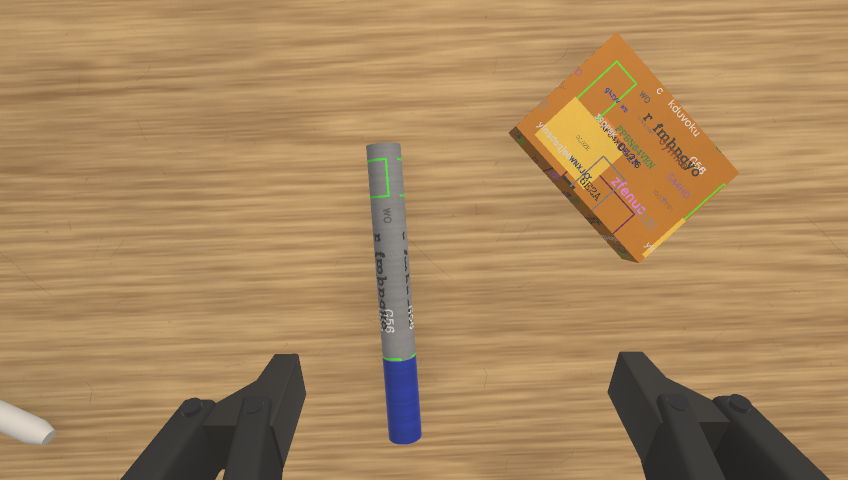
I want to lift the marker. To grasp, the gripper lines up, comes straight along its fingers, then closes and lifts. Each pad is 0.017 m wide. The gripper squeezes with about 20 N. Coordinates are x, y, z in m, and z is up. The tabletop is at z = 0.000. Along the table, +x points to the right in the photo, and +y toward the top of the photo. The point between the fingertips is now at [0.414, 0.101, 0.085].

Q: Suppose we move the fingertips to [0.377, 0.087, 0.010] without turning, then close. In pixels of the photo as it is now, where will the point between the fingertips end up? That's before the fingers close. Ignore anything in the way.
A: [367, 341]

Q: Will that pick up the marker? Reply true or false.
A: true
